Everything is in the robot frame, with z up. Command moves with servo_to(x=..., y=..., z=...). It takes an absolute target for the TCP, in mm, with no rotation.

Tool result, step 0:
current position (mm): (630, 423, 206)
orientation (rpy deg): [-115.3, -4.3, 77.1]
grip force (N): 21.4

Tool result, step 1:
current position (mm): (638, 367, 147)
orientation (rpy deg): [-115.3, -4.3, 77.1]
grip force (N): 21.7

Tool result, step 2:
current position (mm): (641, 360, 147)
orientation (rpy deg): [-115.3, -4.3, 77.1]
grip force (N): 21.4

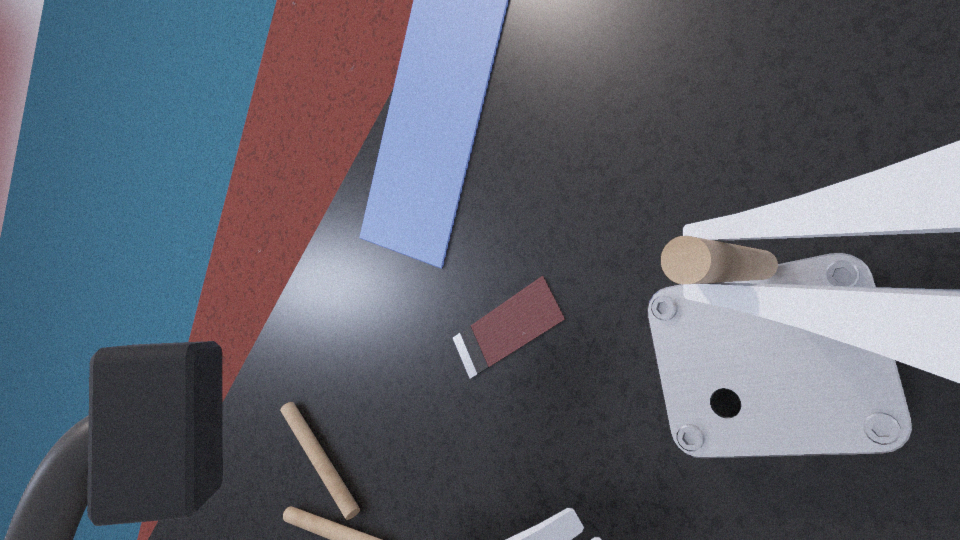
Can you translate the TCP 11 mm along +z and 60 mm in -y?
servo_to(x=641, y=300, z=158)
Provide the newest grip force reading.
21.4 N
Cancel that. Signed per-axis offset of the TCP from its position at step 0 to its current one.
(11, -63, -59)
